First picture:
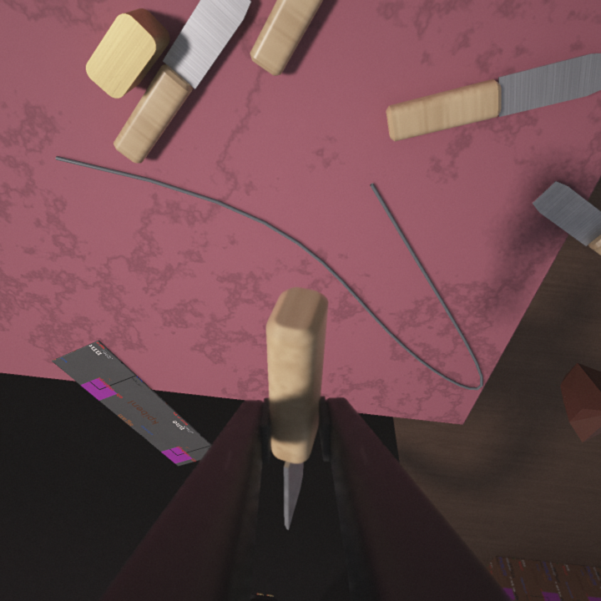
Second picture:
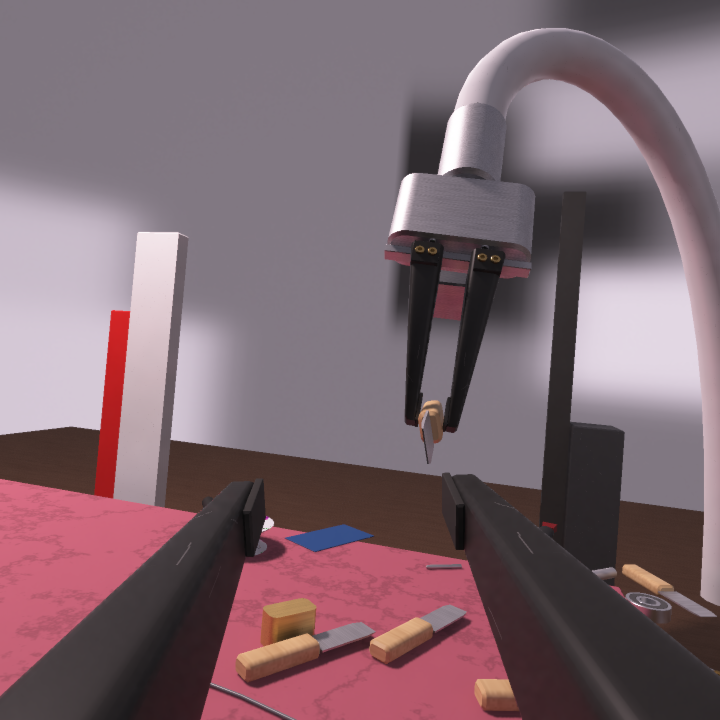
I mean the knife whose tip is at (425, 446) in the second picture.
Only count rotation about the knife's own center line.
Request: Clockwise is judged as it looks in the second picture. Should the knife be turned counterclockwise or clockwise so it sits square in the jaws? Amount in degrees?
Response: Clockwise, 18°

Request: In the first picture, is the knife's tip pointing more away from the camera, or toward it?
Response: Away
